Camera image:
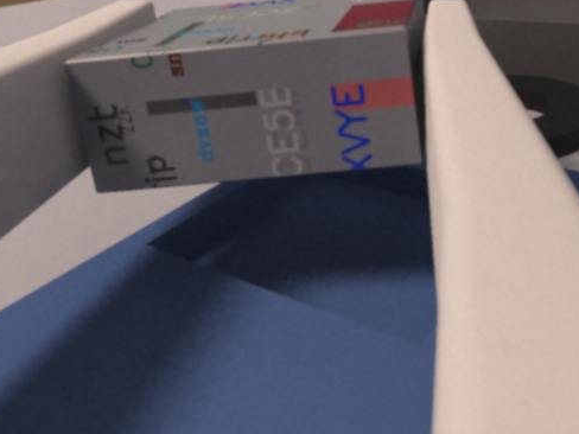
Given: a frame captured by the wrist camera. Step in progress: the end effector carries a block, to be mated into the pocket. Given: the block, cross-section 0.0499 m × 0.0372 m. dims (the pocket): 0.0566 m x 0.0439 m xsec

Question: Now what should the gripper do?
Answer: Tilt the block's tail end 3.0 degrees right and 3.0 degrees closer to the camera, pivoting on its lower end. Roll it 28.0 degrees clockwise, as seen from its tail end. Move the block 9.1 mm right and 3.0 mm closer to the camera. Then guide it straight in.
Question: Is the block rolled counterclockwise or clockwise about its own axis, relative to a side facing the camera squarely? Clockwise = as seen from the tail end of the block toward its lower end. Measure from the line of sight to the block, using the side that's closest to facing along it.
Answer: Clockwise
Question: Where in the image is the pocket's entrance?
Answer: [350, 219]
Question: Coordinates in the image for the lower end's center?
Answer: [289, 132]
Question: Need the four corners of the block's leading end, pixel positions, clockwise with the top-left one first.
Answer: [96, 194], [193, 108], [432, 86], [422, 165]
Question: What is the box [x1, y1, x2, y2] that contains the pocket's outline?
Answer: [145, 144, 538, 346]
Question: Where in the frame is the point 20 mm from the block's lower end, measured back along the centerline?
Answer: [271, 24]
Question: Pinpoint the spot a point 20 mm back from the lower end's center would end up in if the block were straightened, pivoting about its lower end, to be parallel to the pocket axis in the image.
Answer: [277, 24]
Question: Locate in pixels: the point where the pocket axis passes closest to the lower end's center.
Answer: [342, 132]
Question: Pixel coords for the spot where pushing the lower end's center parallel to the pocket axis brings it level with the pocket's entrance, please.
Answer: [299, 218]
